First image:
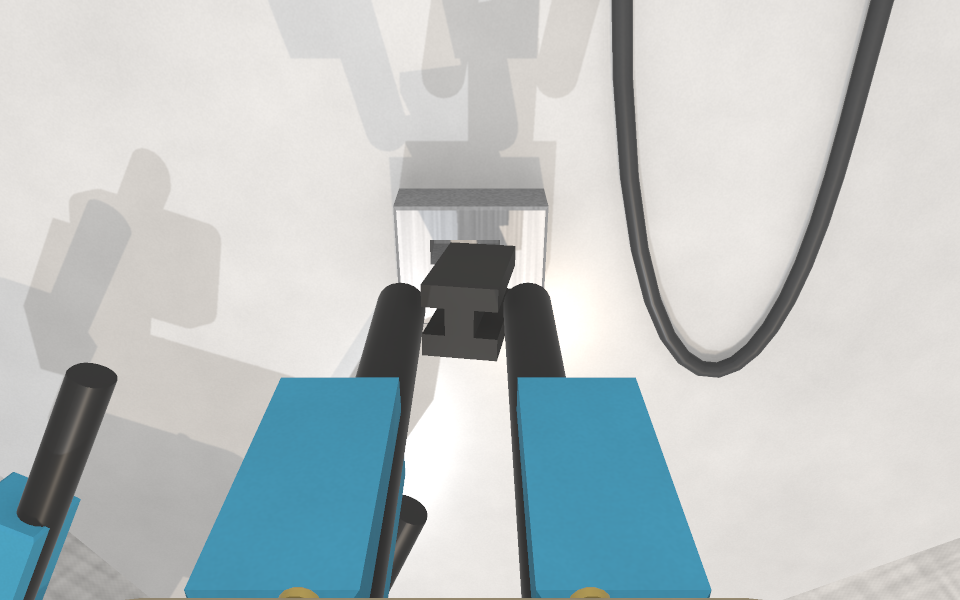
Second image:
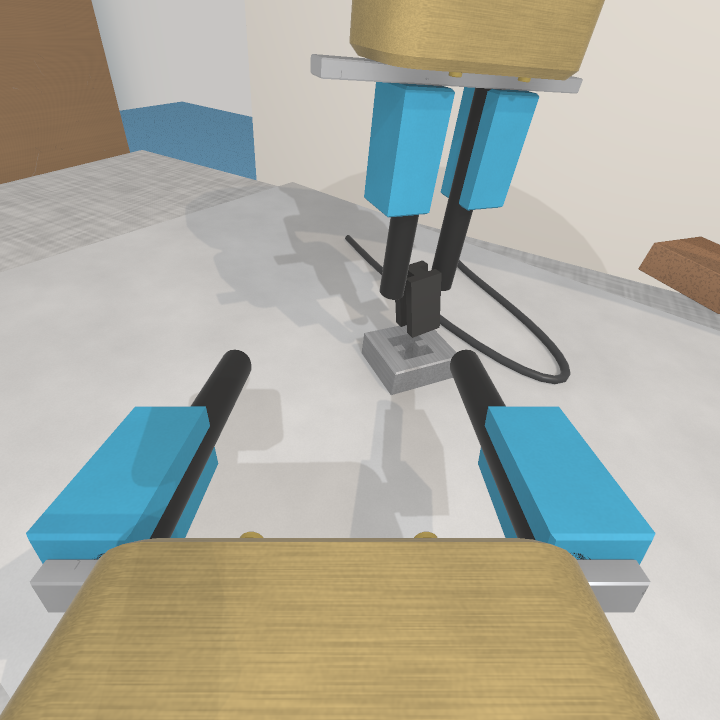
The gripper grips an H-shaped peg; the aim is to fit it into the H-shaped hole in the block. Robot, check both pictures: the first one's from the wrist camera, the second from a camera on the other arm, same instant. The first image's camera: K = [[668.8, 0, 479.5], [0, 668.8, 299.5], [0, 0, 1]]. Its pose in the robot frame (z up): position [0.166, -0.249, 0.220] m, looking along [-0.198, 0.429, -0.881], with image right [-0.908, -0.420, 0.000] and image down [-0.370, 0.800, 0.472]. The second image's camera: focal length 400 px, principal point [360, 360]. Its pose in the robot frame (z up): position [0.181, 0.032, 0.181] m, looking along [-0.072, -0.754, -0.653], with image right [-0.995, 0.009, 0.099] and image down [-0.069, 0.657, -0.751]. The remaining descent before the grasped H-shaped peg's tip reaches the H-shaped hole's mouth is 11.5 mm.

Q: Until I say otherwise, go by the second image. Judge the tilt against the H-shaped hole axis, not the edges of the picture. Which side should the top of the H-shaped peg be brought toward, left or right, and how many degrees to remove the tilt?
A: Right, 11.4°
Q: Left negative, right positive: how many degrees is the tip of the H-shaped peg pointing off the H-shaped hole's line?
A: 11.4°
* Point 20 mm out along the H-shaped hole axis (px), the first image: [463, 301]
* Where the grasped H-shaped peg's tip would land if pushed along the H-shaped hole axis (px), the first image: [482, 259]
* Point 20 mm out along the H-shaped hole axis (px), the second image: [416, 319]
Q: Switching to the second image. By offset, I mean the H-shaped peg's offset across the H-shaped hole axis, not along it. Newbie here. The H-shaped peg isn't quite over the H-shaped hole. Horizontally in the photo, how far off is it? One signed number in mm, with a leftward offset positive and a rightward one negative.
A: -1.5 mm
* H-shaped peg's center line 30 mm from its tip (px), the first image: [464, 312]
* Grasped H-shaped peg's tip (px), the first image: [482, 275]
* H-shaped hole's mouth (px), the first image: [465, 271]
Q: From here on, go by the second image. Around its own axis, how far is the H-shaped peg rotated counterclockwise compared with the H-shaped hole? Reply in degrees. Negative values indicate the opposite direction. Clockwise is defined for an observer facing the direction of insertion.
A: 0.0
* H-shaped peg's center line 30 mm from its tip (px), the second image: [417, 282]
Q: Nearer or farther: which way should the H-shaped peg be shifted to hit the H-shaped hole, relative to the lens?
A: Nearer
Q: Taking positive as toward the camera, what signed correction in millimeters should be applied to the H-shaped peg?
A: +6.9 mm
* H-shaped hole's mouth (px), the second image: [410, 345]
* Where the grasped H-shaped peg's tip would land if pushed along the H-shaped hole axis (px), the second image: [414, 339]
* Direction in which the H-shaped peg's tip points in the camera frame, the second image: [0.10, 0.77, 0.63]
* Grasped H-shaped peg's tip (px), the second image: [417, 325]
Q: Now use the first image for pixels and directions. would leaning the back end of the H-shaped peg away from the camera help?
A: yes
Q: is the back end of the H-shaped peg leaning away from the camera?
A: no
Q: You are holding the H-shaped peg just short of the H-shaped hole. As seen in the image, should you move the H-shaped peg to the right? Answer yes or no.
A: No
